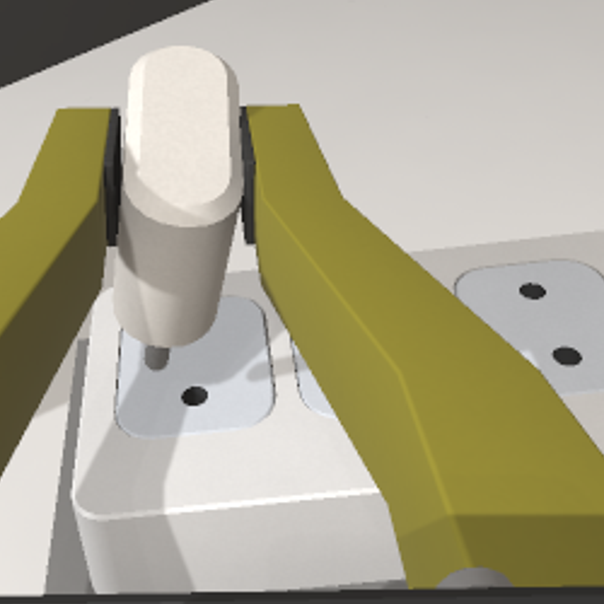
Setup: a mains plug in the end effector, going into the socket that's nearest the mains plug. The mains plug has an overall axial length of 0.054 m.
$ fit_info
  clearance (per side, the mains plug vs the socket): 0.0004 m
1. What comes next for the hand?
Tilt the mains plug's tail end 10 deg left and 21 deg to the far side, pivoting on its tip. Move the mains plug 5.4 mm right and 2.8 mm to the far side. Then push it straight in.
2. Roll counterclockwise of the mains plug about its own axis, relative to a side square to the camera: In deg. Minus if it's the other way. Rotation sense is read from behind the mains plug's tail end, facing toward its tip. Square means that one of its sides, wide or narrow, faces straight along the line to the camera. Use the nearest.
6
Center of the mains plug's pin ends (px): [157, 314]
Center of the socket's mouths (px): [193, 360]
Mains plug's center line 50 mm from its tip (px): [182, 137]
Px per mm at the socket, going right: 5.1
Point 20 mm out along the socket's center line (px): [180, 278]
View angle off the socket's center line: 49 deg
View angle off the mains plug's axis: 32 deg
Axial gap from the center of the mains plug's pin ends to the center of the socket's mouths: 14.8 mm
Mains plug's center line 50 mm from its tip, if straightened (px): [115, 76]
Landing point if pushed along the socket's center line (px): [168, 375]
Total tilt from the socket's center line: 23 deg
